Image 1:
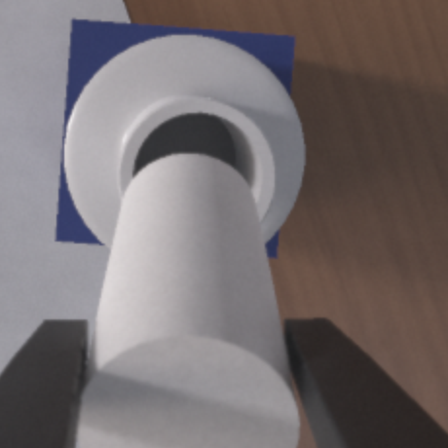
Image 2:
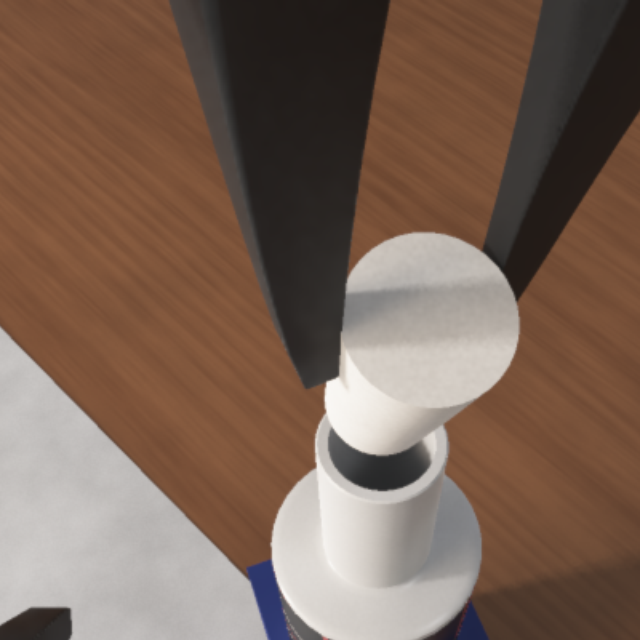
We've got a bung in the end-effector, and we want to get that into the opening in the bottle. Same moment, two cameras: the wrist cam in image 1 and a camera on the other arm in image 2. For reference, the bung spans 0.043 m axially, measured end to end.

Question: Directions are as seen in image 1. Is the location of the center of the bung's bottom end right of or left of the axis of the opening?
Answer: left

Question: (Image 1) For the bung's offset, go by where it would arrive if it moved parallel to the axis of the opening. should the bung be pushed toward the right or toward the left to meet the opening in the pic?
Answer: toward the right

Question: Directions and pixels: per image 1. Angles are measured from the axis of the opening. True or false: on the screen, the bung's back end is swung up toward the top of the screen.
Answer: False

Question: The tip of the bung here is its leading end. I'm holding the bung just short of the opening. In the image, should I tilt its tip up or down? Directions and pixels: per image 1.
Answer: Down

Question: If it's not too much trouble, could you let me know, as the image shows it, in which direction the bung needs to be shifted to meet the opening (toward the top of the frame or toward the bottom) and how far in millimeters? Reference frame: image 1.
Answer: Toward the top of the frame, 3.2 mm

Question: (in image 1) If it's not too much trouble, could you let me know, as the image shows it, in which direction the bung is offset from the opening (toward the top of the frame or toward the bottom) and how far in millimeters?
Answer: Toward the bottom of the frame, 3.2 mm

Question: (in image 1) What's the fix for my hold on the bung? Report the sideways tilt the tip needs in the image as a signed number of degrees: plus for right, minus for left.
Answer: -3°

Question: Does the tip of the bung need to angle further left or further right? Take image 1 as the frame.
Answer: Further left

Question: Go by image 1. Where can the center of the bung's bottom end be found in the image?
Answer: (188, 214)

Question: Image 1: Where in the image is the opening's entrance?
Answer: (197, 177)

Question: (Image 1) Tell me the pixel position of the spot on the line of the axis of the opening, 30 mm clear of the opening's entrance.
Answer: (210, 199)

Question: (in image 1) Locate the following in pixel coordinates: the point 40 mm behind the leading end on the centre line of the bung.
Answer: (187, 405)

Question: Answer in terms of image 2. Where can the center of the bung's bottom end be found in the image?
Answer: (380, 400)

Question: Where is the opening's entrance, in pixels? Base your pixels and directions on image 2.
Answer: (382, 442)

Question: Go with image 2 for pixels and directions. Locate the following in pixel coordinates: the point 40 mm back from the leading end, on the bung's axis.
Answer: (425, 327)

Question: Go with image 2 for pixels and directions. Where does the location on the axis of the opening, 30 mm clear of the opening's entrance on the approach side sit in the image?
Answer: (386, 349)

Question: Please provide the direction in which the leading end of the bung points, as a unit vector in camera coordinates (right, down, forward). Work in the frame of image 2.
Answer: [-0.14, 0.19, 0.97]

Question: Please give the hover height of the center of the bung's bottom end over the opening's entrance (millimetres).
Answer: 21.1 mm

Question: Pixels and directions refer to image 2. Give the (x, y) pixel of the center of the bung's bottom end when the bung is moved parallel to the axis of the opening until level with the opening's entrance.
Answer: (378, 460)

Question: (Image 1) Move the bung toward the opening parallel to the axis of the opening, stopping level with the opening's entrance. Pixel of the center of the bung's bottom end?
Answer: (182, 197)
